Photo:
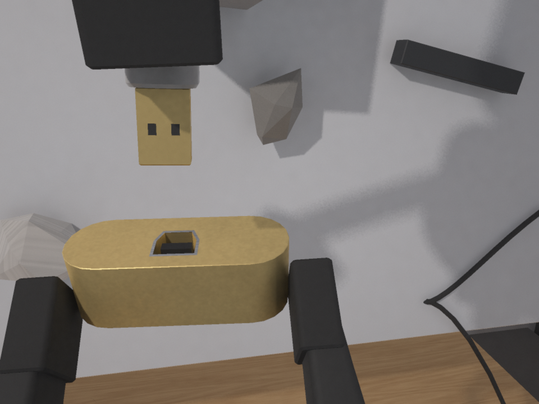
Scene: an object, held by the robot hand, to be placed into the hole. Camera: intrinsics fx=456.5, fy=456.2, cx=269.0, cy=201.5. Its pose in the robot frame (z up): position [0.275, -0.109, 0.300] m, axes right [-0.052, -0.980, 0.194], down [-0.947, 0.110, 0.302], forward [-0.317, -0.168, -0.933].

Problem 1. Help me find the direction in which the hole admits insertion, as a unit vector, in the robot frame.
[-0.98, 0.00, -0.22]

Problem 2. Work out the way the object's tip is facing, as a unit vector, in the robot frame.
[-1.00, 0.09, 0.01]

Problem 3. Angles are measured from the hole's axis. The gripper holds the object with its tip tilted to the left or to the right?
The tip is tilted to the left.

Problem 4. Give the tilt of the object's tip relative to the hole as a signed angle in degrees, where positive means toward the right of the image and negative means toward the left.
-6°

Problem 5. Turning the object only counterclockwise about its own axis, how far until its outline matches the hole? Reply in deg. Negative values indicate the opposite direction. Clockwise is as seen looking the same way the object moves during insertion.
-5

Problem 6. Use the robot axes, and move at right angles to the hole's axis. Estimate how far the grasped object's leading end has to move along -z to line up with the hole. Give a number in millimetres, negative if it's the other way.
+10.0

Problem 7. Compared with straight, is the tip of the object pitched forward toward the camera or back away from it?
The tip is pitched forward toward the camera.

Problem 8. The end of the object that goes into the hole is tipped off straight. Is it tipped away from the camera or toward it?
toward

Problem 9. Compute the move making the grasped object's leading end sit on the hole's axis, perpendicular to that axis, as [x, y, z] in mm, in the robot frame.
[2.2, 0.9, -10.0]

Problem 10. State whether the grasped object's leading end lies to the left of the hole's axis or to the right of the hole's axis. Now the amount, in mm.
Right, 0.4 mm

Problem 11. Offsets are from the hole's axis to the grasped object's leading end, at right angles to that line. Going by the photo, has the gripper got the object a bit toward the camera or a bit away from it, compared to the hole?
A bit toward the camera, 10.2 mm.

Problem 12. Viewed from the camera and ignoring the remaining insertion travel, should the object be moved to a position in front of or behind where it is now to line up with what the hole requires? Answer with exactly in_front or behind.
behind

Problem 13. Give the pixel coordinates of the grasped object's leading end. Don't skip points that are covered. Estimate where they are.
[167, 161]

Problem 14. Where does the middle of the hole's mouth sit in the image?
[176, 242]

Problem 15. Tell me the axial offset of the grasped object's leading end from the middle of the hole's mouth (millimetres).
23.7 mm

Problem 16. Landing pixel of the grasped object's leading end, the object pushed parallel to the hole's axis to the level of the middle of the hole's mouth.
[182, 272]

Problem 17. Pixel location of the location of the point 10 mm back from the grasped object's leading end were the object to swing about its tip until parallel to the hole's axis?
[159, 102]
